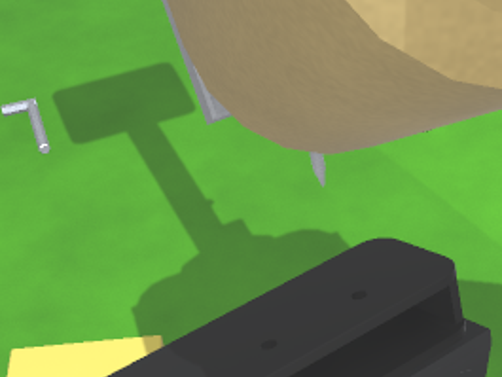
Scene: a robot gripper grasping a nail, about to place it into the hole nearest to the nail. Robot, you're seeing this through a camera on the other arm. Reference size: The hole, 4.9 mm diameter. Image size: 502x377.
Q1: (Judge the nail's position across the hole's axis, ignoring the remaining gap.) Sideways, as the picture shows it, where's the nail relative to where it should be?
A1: Too far left
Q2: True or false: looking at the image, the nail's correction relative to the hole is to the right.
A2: True
